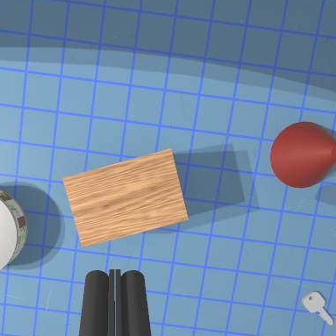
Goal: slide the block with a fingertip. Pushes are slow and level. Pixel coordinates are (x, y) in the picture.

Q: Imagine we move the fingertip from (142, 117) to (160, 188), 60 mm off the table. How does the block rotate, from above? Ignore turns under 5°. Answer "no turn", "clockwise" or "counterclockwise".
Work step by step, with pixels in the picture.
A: In the picture, it goes mostly down.
The center of mass is at (124, 196).
The push's line passes right of the center of mass.
Pushing down, right of the center of mass, turns it clockwise.
Answer: clockwise
